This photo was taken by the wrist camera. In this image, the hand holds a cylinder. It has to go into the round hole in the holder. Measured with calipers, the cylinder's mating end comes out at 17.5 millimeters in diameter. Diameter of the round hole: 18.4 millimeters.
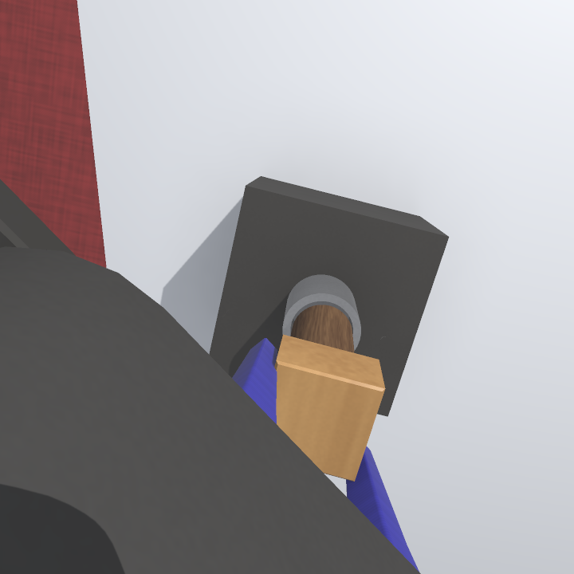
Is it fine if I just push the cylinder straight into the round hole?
Yes. It's lined up and straight, so slide it straight in.
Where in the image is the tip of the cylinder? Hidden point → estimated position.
(322, 331)
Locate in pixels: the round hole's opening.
(321, 331)
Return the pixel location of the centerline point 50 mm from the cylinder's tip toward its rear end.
(316, 419)
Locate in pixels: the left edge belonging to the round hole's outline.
(290, 331)
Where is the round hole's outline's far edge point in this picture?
(322, 359)
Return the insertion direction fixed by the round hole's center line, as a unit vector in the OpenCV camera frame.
[0.05, -0.28, 0.96]
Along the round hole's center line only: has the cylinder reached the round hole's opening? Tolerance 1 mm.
yes
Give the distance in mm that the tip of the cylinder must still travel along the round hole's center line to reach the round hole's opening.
0 mm
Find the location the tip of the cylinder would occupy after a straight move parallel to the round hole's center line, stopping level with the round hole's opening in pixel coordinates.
(322, 330)
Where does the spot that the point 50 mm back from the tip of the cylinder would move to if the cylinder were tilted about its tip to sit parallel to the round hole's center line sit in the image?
(325, 421)
